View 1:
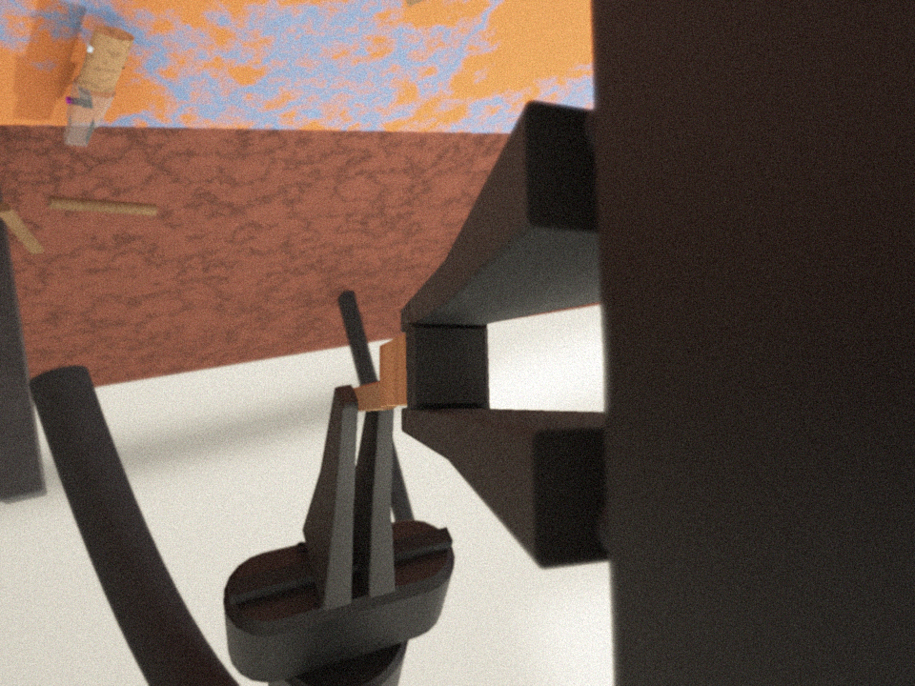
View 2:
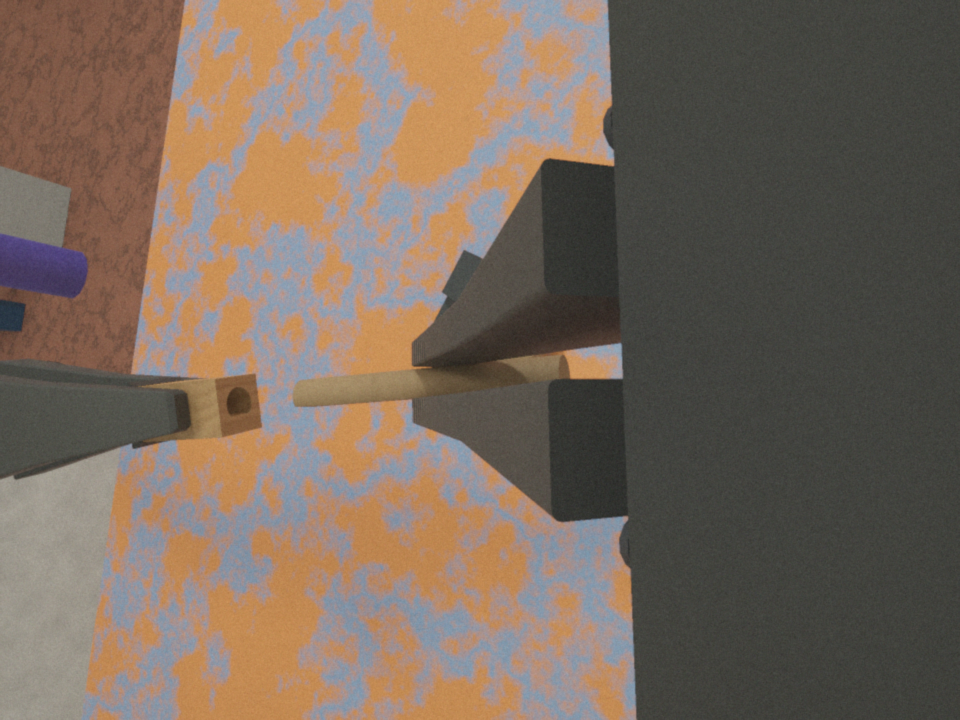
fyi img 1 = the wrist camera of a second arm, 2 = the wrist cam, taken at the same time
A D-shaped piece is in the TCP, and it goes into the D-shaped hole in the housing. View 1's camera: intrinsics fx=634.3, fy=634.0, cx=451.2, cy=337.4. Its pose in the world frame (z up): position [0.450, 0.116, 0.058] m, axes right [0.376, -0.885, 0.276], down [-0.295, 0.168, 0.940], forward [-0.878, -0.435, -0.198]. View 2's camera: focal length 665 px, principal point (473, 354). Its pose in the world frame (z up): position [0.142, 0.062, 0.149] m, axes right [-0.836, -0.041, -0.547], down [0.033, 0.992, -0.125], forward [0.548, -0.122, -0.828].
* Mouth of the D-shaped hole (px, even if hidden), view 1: (408, 375)
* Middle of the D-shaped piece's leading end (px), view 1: (388, 394)
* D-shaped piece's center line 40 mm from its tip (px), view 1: (360, 399)
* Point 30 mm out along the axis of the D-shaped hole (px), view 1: (381, 382)
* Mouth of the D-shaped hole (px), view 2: (239, 404)
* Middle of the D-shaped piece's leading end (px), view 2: (303, 397)
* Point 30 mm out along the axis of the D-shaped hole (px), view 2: (330, 396)
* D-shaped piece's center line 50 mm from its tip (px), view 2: (484, 381)
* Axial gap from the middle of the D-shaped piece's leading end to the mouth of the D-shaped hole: 24.9 mm
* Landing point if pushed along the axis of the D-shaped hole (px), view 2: (228, 403)
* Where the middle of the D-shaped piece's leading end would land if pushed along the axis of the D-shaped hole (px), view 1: (411, 391)
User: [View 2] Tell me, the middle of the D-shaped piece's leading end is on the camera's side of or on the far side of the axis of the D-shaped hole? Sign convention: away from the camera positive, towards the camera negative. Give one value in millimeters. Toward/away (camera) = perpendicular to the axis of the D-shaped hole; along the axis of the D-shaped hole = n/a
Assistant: -4.1
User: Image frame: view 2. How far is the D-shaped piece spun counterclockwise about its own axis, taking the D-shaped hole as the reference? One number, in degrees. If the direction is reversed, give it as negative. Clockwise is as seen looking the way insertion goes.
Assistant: -8
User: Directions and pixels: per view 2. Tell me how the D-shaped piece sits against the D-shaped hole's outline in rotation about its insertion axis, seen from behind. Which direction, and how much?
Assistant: Clockwise, 8 degrees
